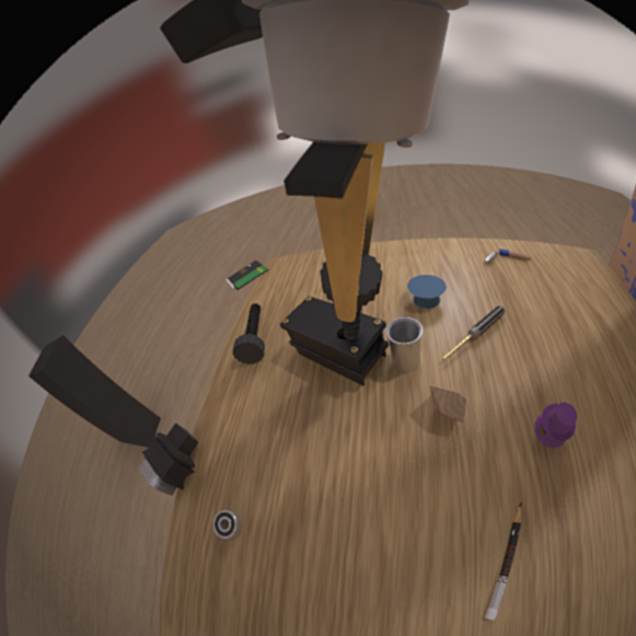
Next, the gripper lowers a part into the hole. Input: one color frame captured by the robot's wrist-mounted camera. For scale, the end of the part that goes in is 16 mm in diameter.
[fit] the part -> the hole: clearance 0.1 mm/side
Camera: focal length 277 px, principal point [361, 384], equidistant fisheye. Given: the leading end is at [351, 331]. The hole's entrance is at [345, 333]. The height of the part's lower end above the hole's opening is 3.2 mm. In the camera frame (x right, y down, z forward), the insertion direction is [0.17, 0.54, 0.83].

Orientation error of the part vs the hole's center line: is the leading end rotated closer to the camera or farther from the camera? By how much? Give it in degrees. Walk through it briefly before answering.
If it were straight, the part would be seen about 45° from end-on
It's seen about 26° from end-on
Its upper end leans 45 - 26 = 19° closer to the camera, so its leading end points farther from the camera
=> Farther, 19 deg
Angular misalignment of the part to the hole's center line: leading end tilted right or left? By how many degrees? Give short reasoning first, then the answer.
Leading end at [351, 331]
10 mm back along its center line: [351, 326]
If it were straight, that would be at [349, 323]
The difference has a component of 1.3 px right
At about 1.17 px/mm, that's 1.3 / 1.17 = 1.1 mm
Its upper end leans asin(1.1 / 10) = 6° that way, so its leading end points left
=> Left, 6 deg
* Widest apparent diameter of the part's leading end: 16 px
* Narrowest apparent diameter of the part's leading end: 15 px
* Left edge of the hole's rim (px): [336, 335]
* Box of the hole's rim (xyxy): [336, 326, 354, 339]
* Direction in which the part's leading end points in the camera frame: [-0.03, 0.26, 0.96]
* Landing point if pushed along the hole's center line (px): [352, 334]
